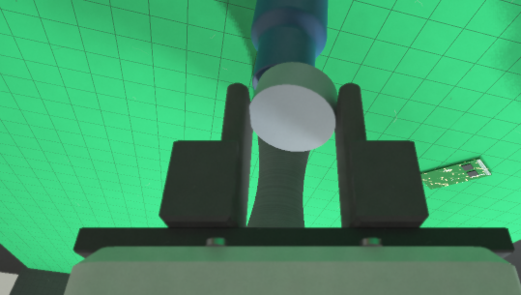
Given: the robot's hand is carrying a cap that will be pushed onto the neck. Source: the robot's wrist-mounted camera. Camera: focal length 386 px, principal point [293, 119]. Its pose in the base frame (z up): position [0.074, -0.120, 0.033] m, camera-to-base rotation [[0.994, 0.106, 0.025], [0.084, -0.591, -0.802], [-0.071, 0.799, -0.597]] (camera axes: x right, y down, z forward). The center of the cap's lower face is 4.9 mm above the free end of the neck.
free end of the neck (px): [282, 86]
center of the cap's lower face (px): [296, 96]
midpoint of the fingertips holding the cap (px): [293, 104]
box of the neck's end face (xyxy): [253, 65, 312, 105]
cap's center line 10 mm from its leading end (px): [292, 116]
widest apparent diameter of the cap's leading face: 82 px
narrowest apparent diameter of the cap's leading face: 64 px
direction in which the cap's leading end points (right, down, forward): [0.14, -0.65, 0.74]
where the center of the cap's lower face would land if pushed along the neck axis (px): [297, 85]
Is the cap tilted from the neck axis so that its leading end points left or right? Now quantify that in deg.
5° right
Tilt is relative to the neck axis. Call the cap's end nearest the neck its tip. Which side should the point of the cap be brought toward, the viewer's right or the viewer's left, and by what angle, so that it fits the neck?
The viewer's left, 5°
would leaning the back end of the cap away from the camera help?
yes
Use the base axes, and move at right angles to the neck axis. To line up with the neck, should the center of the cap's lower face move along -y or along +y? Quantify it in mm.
1.3 mm -y
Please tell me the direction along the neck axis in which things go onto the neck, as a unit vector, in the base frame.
[0.00, 0.00, -1.00]
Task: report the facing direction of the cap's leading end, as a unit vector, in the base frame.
[0.09, -0.20, -0.98]
